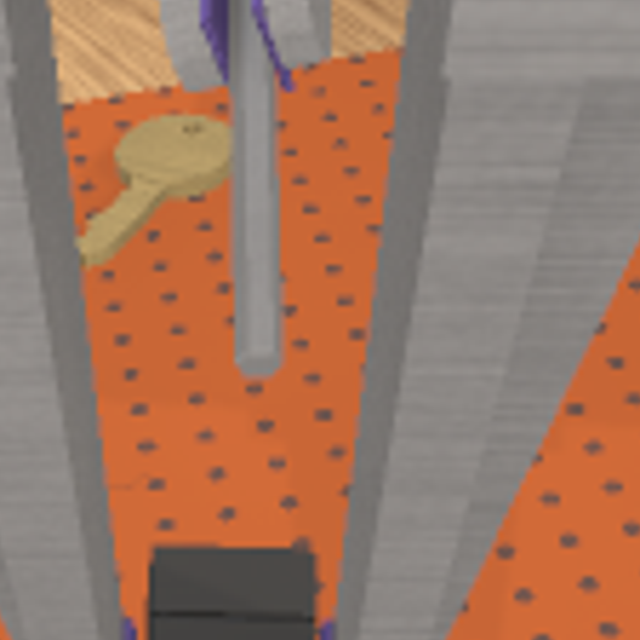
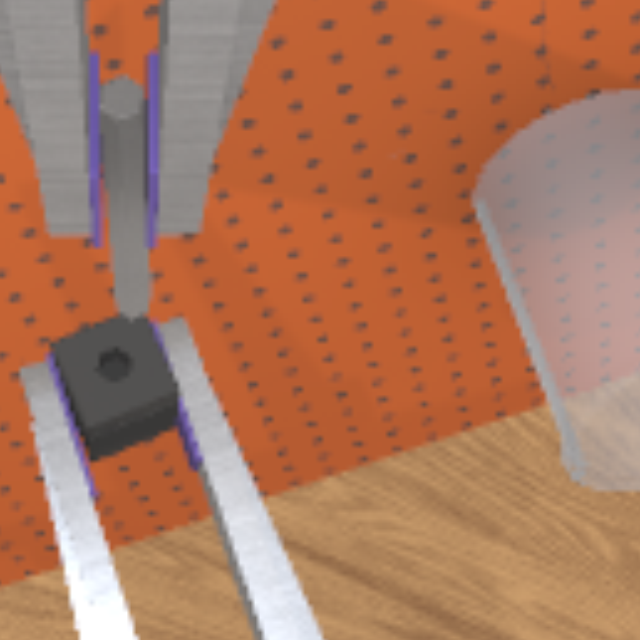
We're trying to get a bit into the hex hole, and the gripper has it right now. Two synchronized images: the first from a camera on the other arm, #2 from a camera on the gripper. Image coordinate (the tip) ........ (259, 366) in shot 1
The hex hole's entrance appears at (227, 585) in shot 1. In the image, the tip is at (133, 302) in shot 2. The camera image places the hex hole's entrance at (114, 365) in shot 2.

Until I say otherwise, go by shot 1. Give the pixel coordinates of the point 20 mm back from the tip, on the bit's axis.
(255, 200)

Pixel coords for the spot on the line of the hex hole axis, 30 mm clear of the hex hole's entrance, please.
(225, 307)

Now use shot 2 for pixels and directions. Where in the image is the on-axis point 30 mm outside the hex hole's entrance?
(110, 299)

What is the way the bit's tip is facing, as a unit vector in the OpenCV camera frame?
[0.03, 0.37, 0.93]

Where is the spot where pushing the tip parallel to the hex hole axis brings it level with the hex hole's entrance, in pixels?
(134, 354)

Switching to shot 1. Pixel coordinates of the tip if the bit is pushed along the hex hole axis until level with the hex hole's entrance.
(262, 588)

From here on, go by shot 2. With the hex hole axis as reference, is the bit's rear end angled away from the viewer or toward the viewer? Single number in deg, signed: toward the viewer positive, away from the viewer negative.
-1

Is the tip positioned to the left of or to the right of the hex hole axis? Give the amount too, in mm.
2.9 mm right

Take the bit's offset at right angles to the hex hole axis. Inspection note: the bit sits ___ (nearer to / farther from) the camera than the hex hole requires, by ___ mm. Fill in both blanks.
Farther from, 1.4 mm

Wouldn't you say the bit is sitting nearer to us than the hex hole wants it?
No

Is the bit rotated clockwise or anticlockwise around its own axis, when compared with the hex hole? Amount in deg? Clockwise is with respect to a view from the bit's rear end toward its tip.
Can't tell exactly from this view: somewhere between 25° clockwise and 11° anticlockwise. A closer look or another angle would help.
